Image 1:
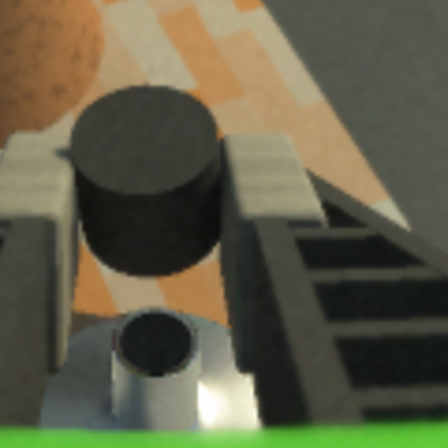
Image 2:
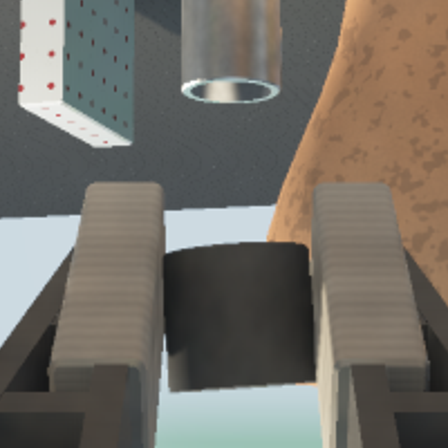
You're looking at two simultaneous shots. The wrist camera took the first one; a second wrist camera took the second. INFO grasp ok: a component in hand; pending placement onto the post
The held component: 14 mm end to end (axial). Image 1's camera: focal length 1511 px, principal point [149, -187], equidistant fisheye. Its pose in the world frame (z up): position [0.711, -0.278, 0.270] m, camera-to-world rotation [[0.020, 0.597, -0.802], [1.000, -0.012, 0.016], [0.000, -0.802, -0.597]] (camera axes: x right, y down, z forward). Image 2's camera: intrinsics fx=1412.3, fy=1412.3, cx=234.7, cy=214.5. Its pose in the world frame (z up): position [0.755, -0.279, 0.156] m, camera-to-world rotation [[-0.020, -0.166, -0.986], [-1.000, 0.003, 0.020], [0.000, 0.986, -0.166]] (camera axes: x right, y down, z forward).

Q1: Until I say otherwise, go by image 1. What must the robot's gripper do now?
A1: Tilt the component's tail end 4° to the right, pivoting on its leading end. Shift the component 5.3 mm nearer to the camera. Then guide it straight on.
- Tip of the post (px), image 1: [155, 341]
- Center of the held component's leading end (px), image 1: [153, 224]
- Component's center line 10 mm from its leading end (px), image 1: [146, 165]
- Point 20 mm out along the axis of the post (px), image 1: [156, 241]
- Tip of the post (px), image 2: [231, 91]
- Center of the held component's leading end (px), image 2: [234, 251]
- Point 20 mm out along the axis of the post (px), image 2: [230, 281]
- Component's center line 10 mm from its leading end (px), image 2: [241, 344]
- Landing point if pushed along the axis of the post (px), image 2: [234, 104]
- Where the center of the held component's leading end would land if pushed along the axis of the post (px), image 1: [152, 305]
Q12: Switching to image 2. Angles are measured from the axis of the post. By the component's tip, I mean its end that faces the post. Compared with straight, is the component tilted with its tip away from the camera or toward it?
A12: It's tilted with its tip toward the camera.
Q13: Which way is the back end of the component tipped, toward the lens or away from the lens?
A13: Away from the lens
